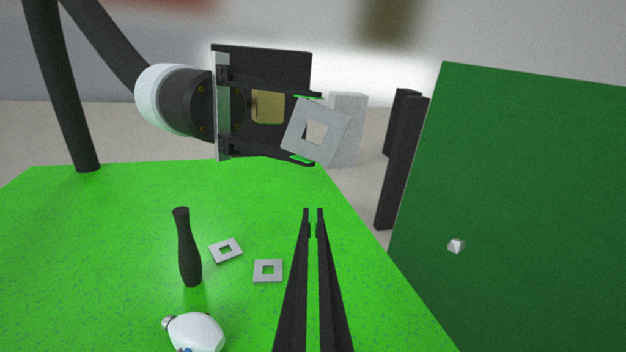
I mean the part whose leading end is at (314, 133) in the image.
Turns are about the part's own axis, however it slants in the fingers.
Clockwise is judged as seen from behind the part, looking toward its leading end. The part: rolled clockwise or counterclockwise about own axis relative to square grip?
counterclockwise
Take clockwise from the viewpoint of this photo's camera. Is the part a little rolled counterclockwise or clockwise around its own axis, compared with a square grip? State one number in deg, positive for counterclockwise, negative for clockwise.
-17
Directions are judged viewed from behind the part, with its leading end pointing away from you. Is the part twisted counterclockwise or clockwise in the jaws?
counterclockwise
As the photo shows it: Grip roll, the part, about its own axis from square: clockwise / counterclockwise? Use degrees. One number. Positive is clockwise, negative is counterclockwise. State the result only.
17
